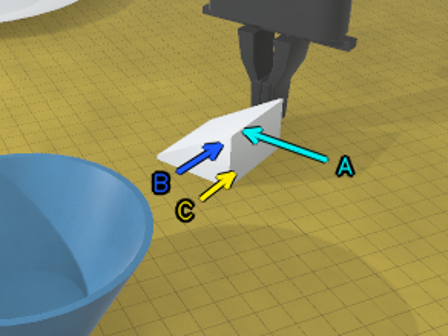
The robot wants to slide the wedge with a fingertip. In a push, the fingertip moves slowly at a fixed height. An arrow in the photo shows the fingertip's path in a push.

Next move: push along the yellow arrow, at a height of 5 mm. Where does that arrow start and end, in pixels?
From (202, 198) to (232, 174)

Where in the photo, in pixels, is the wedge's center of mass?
(229, 140)

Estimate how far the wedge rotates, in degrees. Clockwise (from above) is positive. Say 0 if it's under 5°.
-14
